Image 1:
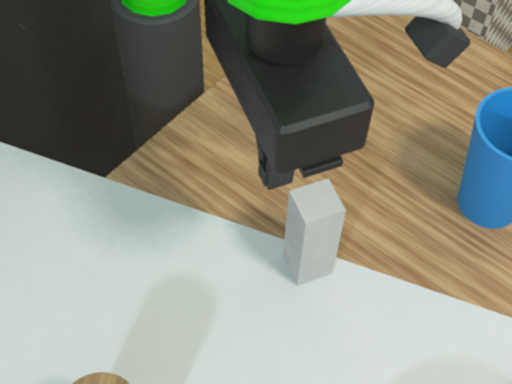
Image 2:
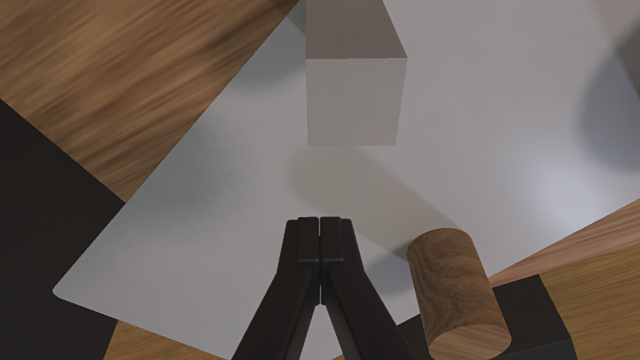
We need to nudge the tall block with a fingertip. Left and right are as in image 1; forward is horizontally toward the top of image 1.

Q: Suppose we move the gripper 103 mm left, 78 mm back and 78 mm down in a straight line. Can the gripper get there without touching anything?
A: Yes.
